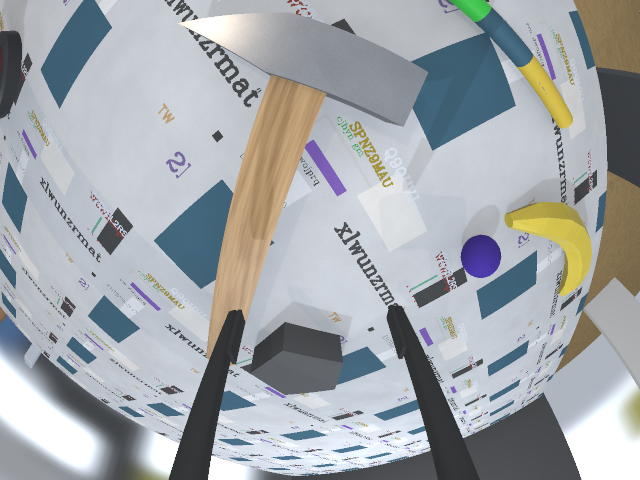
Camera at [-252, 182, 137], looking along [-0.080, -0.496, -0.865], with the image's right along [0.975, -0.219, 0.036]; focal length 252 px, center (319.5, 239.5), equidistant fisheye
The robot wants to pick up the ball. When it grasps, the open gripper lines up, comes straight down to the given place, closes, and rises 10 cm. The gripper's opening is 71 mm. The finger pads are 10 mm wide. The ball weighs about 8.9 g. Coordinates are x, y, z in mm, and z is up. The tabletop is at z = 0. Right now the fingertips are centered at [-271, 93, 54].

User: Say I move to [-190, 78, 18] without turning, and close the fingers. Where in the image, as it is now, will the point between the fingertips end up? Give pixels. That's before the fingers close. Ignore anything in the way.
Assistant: [442, 262]

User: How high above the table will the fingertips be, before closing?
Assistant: 18 mm

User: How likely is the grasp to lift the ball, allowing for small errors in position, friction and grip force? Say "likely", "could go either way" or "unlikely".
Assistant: unlikely

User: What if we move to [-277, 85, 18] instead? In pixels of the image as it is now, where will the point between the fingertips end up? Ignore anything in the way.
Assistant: [308, 283]

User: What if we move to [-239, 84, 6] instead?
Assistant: [365, 260]
